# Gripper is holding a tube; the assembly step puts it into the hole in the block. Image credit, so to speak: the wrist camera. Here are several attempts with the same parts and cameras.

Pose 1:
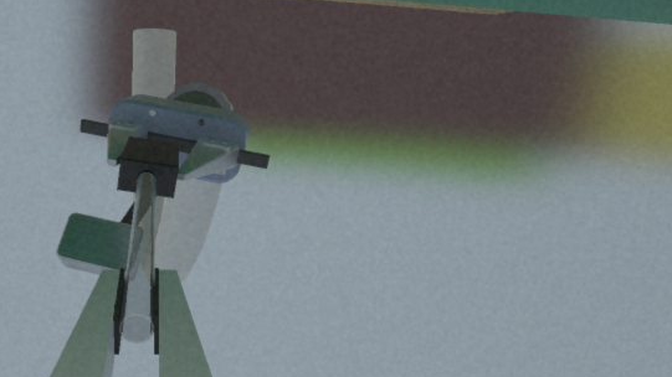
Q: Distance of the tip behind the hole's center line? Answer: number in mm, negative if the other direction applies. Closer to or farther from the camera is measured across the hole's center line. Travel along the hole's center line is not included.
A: -3.1
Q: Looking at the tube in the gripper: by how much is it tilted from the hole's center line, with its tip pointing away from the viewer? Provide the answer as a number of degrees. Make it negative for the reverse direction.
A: 1
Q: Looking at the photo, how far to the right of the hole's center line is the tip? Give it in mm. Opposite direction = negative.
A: 0.3

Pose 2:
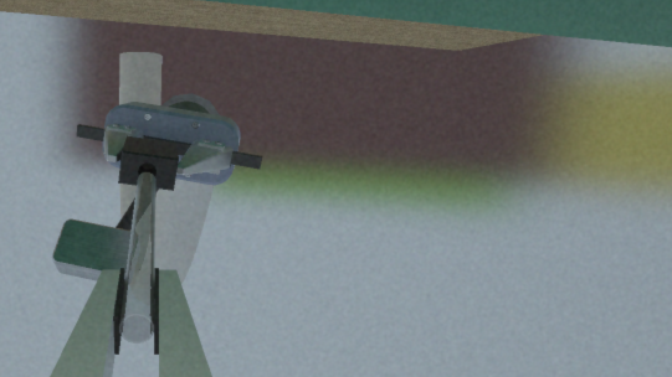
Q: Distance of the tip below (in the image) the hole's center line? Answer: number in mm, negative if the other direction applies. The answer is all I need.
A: 0.0
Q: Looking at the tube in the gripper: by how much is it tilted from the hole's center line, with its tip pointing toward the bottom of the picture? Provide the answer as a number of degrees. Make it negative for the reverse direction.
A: -3
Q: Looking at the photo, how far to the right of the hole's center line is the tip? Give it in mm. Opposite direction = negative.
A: 0.0

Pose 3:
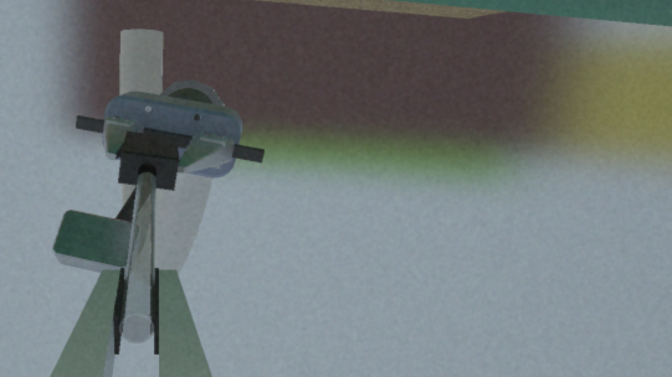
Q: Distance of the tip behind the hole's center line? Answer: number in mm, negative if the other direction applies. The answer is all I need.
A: 0.0
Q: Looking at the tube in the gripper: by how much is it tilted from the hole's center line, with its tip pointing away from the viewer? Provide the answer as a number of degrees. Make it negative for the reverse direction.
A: 0
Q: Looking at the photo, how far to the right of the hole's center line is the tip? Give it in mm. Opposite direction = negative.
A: 0.0

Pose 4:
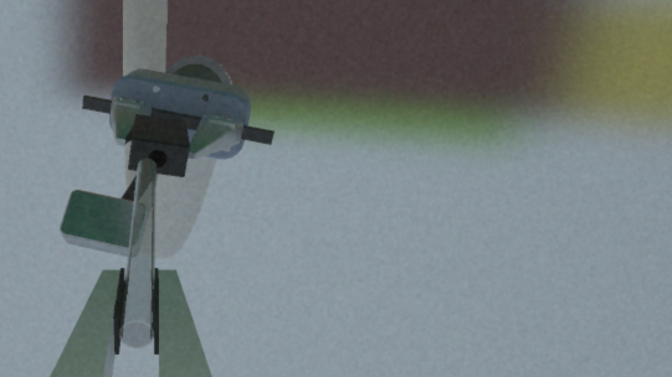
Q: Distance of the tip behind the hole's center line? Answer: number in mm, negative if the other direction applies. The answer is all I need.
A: -1.3
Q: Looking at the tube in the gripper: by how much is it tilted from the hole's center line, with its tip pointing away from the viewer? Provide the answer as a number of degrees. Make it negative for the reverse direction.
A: 0
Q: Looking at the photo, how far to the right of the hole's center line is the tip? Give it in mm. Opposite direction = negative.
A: -5.3

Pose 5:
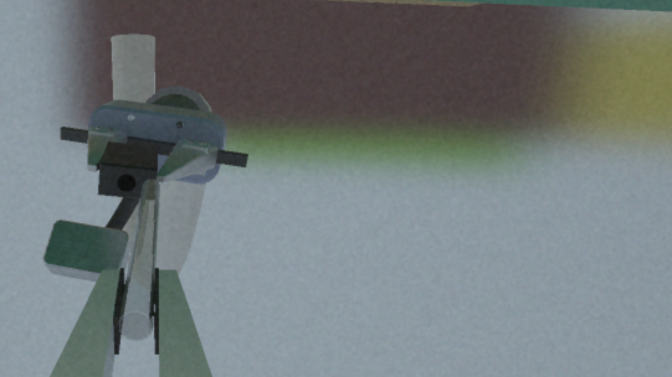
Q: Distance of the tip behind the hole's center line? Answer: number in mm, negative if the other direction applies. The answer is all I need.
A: -4.1
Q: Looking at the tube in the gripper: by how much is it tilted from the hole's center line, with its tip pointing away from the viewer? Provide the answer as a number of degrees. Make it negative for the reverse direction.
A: 2
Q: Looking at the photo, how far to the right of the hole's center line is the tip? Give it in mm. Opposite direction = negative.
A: 13.1

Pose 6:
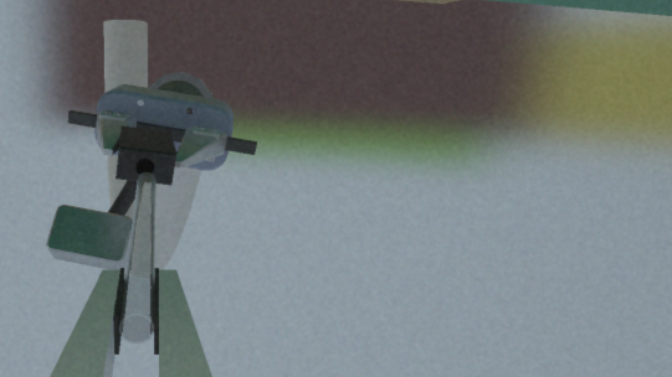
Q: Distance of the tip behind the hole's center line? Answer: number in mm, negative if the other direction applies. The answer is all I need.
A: 1.4
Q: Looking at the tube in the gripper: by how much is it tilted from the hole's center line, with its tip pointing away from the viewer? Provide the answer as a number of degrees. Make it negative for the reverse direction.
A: 1
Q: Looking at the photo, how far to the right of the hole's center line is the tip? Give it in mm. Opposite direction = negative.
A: 0.4

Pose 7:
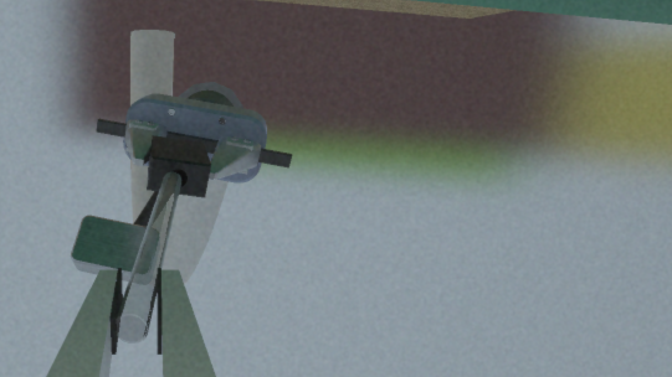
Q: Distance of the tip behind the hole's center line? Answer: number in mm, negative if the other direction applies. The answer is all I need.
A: -1.1
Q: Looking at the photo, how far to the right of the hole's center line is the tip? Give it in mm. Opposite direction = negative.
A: -2.8

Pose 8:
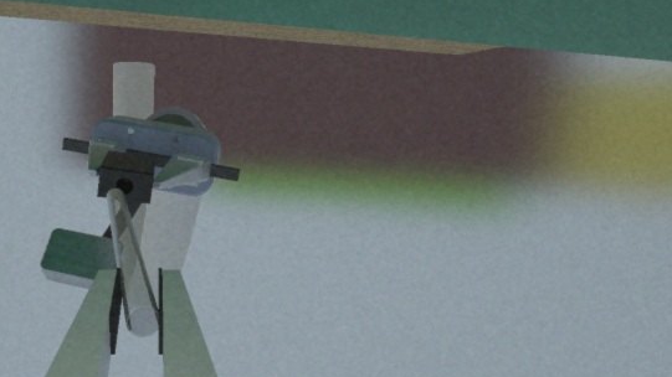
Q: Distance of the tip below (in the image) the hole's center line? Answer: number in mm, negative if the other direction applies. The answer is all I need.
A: -2.5
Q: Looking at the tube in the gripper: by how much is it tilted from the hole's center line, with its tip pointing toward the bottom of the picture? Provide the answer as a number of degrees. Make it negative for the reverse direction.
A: 1
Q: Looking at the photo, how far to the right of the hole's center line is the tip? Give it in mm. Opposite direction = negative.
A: -2.5
